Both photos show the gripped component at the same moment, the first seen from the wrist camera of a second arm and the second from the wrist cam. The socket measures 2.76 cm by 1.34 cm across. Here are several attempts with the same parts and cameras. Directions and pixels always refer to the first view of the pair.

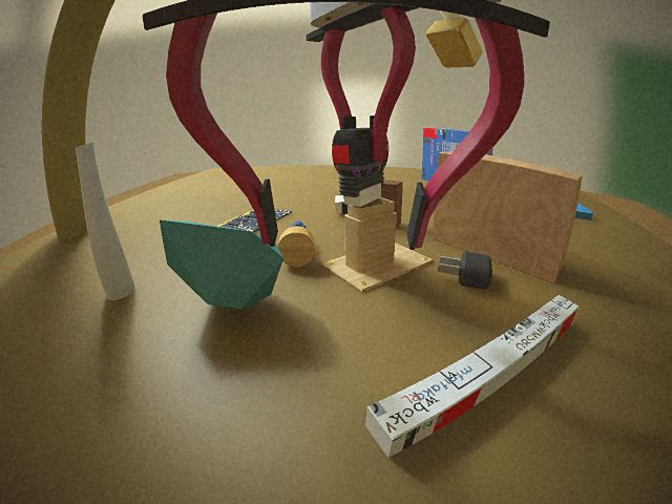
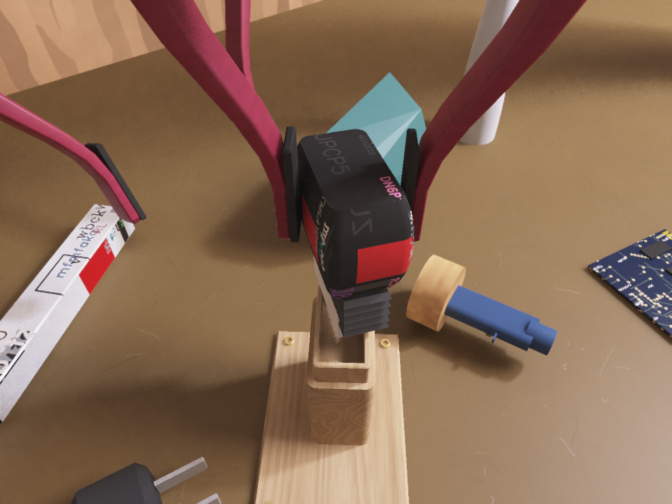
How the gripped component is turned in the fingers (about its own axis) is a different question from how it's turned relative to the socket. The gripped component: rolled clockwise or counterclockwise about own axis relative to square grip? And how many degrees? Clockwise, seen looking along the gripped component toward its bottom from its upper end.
18° counterclockwise
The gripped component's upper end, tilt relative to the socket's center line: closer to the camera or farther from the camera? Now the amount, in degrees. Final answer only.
1° closer
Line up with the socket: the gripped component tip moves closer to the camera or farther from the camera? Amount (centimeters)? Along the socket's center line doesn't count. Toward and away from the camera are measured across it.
0.36 cm farther
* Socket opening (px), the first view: [371, 202]
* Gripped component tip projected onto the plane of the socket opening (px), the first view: [363, 203]

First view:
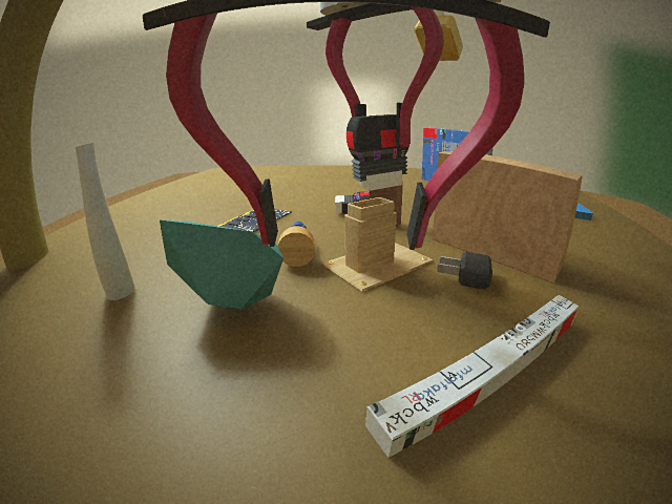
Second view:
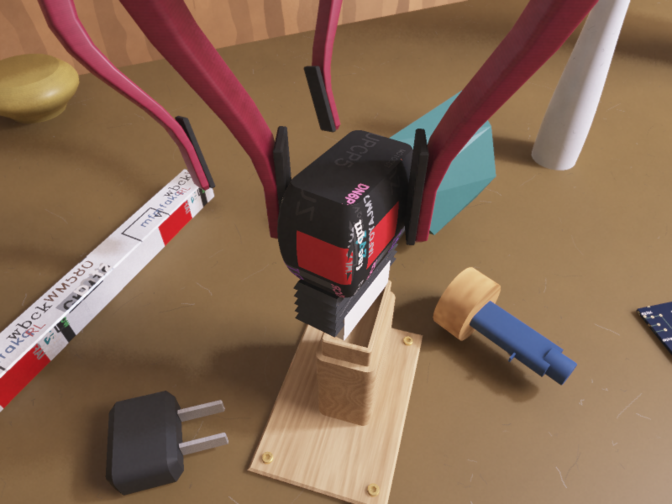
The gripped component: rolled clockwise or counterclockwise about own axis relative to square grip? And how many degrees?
29° clockwise
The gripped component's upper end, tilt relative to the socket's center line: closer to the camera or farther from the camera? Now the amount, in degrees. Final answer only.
4° closer
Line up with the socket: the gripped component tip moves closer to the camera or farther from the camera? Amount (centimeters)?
0.39 cm closer
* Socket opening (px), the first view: [371, 202]
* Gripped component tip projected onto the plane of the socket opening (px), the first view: [380, 201]

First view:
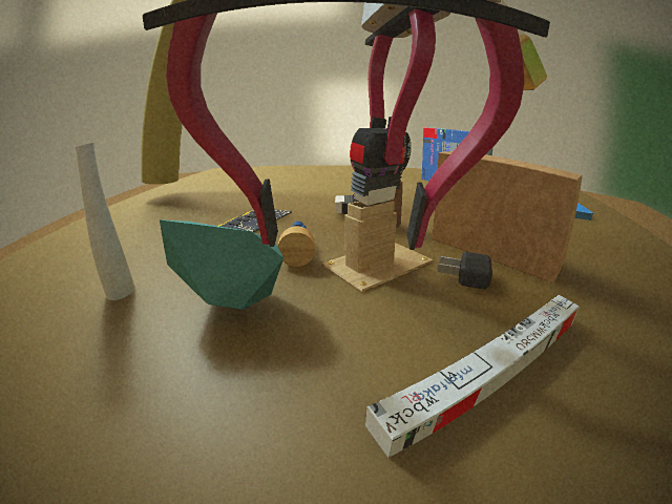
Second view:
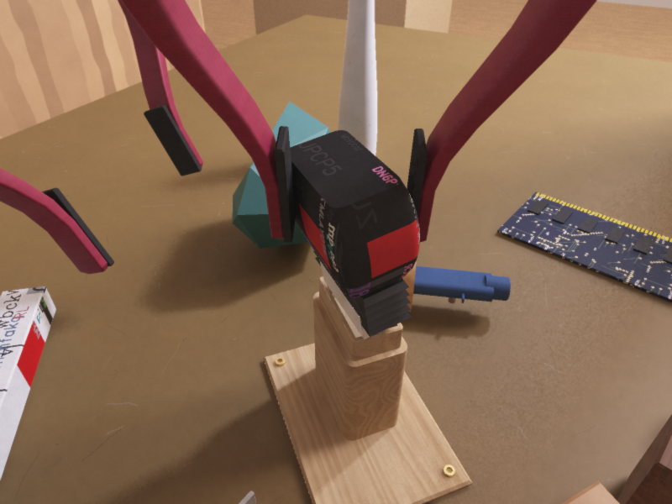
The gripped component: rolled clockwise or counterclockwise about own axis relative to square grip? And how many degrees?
27° counterclockwise
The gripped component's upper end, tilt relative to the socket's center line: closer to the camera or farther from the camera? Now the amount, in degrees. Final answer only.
7° closer
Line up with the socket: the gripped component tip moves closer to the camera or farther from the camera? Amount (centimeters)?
0.18 cm closer
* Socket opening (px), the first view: [371, 202]
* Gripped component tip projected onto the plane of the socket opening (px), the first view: [374, 201]

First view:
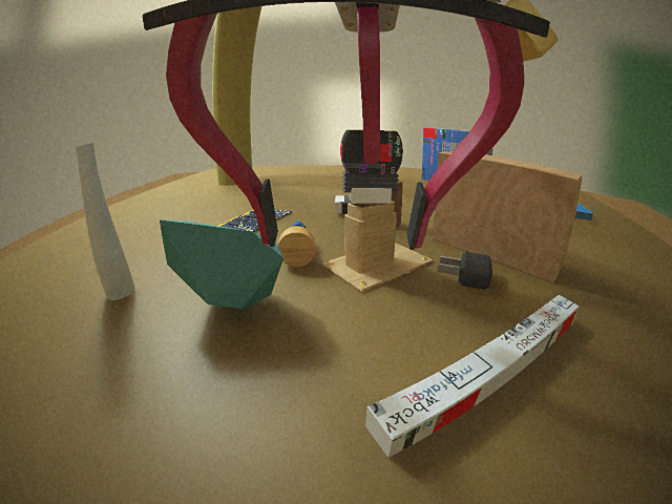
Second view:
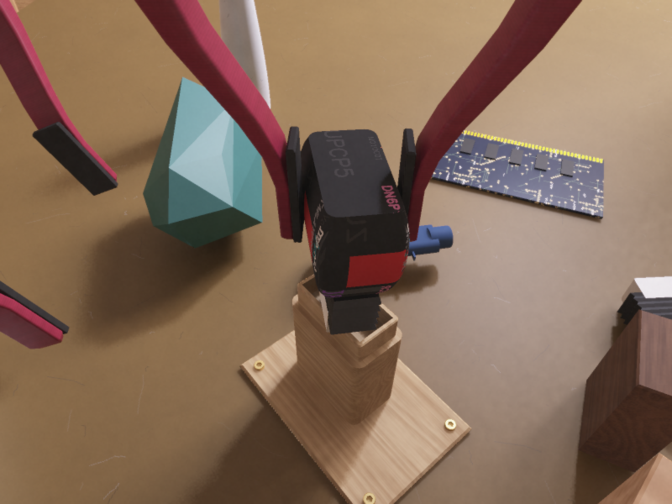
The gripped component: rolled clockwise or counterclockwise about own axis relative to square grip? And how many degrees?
12° counterclockwise
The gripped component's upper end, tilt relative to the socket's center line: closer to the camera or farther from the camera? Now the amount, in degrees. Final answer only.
3° farther
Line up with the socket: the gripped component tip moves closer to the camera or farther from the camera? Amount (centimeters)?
0.19 cm farther
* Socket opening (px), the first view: [371, 202]
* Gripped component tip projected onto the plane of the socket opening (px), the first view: [369, 203]

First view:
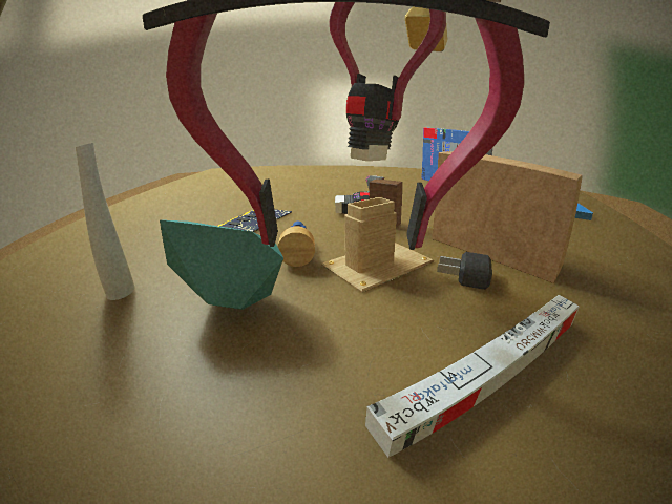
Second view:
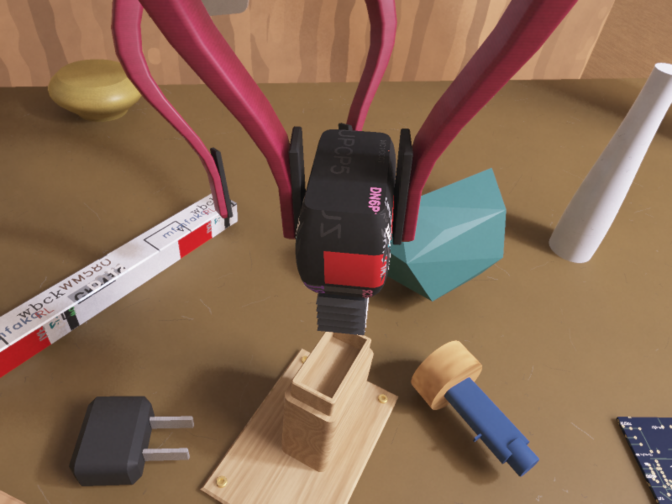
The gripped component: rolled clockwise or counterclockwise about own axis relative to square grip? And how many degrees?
5° clockwise
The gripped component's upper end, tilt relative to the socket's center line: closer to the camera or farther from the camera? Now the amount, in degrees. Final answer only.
1° farther
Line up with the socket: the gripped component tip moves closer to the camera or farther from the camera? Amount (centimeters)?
0.09 cm farther
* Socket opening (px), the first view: [371, 202]
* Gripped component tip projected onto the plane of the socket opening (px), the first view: [368, 202]

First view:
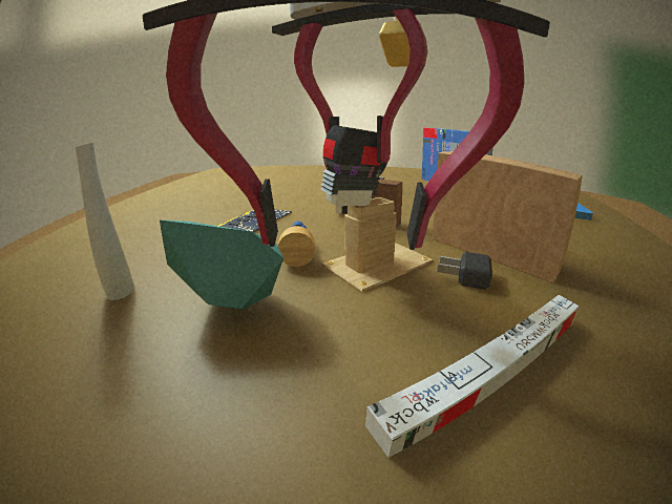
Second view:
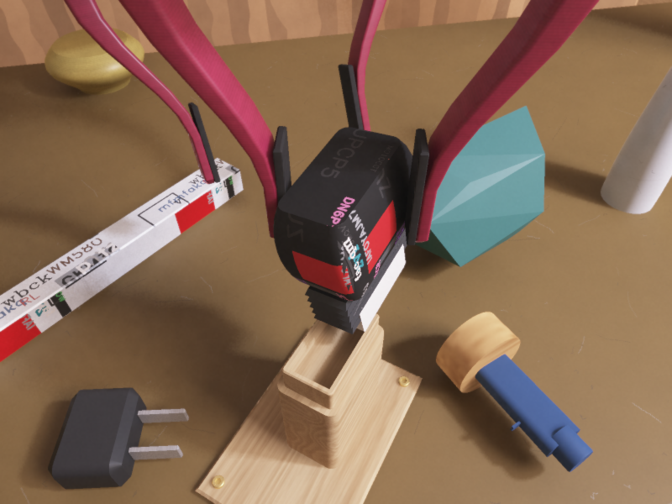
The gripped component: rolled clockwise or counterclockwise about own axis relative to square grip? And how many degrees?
29° clockwise
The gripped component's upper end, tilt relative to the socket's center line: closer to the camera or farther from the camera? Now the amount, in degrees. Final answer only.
0°
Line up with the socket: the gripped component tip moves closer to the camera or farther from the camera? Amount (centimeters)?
1.11 cm farther
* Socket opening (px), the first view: [371, 202]
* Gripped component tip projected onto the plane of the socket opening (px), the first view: [347, 206]
